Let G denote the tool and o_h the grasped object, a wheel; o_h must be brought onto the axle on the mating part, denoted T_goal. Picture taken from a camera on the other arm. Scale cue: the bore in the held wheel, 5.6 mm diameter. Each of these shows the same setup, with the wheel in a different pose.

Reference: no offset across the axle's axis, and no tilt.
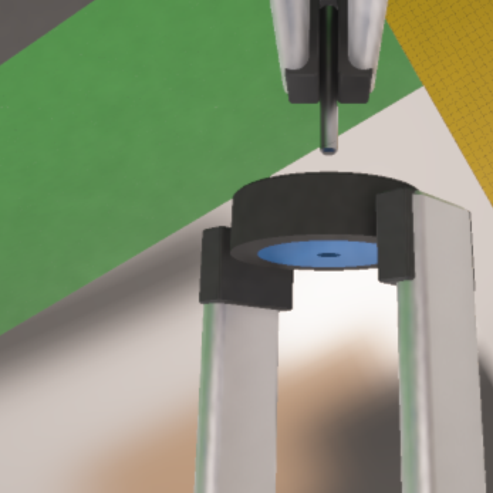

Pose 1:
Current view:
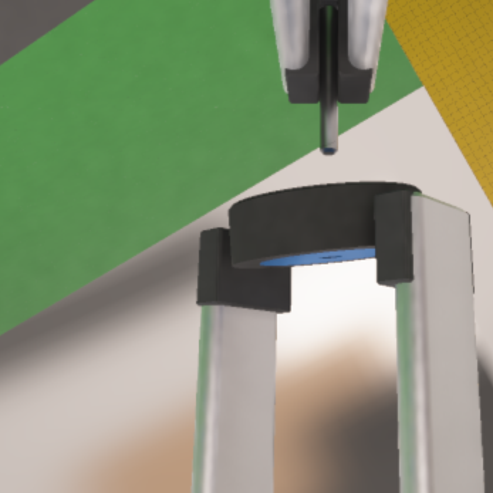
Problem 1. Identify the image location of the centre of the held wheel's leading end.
[324, 199]
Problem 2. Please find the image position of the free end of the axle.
[328, 153]

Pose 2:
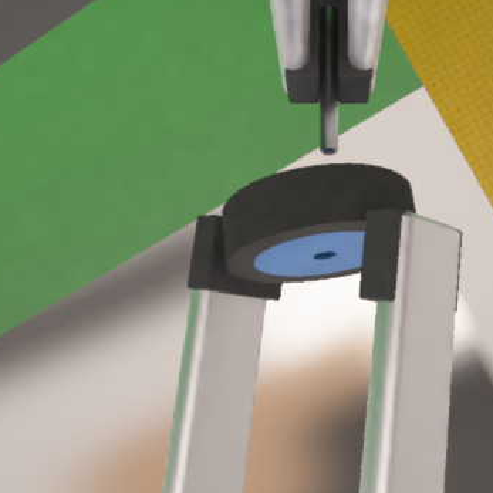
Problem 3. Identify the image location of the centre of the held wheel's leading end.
[317, 201]
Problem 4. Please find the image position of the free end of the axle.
[328, 153]

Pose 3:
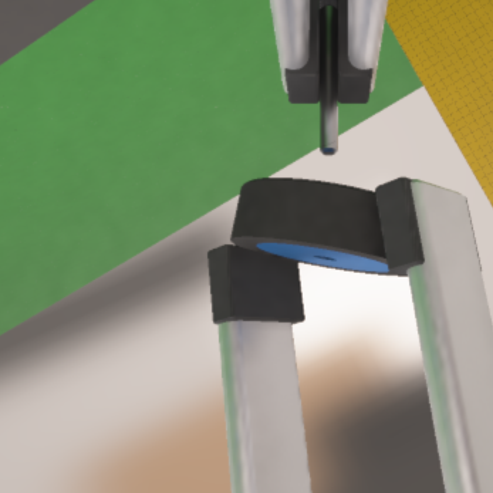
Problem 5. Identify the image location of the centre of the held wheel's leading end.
[334, 202]
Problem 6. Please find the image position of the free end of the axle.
[328, 153]

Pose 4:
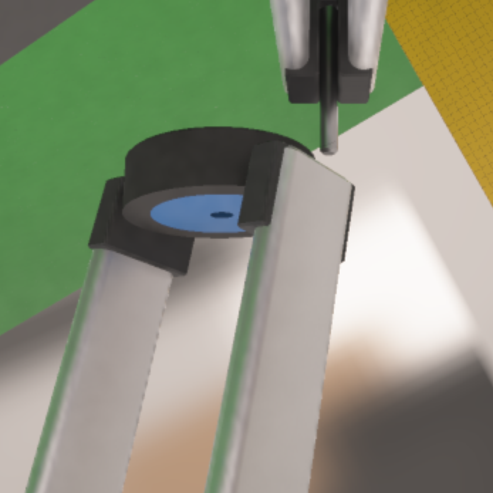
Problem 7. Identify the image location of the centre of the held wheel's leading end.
[222, 161]
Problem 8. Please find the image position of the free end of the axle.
[328, 153]

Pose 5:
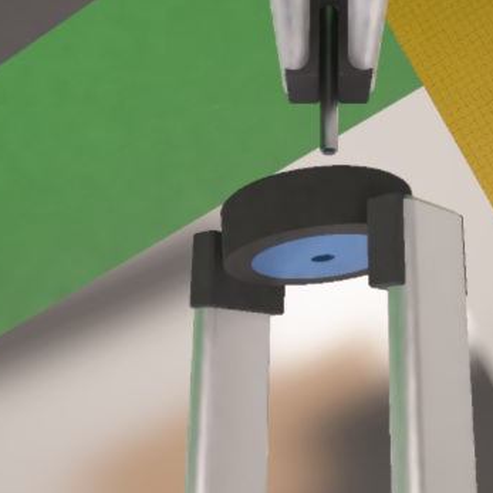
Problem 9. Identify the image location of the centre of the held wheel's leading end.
[316, 203]
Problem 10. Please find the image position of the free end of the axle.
[328, 153]

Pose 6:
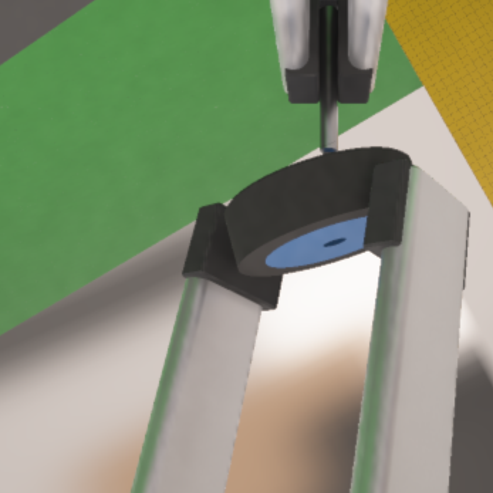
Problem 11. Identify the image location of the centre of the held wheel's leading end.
[318, 188]
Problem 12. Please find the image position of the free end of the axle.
[328, 153]

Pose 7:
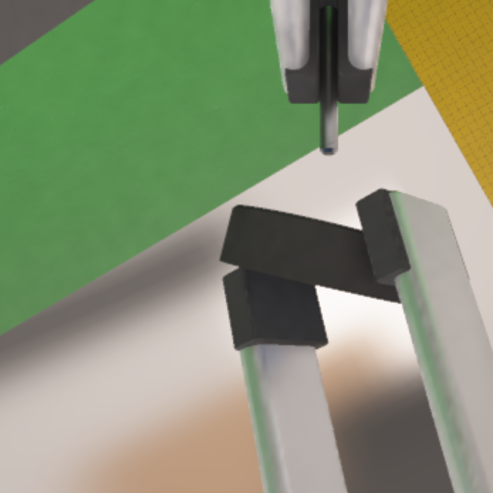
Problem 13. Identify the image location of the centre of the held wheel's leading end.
[326, 226]
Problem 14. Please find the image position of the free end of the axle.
[328, 153]
